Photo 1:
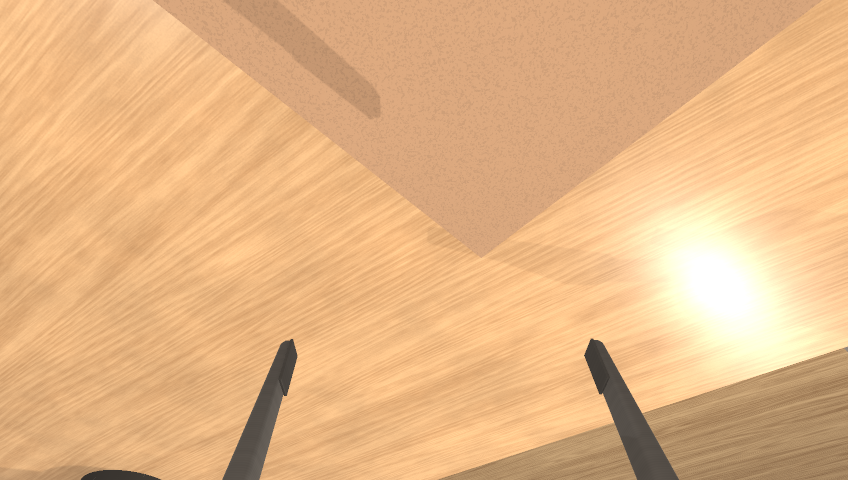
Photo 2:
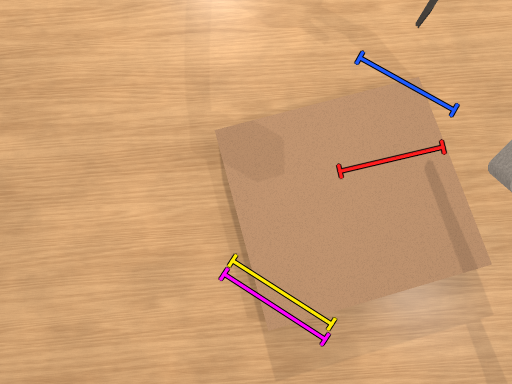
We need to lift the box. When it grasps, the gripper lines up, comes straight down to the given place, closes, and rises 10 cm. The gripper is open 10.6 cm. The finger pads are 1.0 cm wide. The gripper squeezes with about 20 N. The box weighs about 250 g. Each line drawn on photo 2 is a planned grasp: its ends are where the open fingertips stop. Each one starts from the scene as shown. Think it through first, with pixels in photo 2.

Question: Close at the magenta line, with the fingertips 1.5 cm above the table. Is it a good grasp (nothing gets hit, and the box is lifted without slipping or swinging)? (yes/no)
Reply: Open fingertips: (224, 274) and (325, 339)
Way in: clear.
The fingers overlap it by 1.1 cm from their tips.
They meet a corner or a slope.
That's too steep for friction to hold.
Answer: no

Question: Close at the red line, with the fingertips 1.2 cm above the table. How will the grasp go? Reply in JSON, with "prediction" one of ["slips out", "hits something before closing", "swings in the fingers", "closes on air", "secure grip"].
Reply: Open fingertips: (340, 171) and (442, 147)
Way in: a finger hits the box at (342, 163).
Answer: {"prediction": "hits something before closing"}
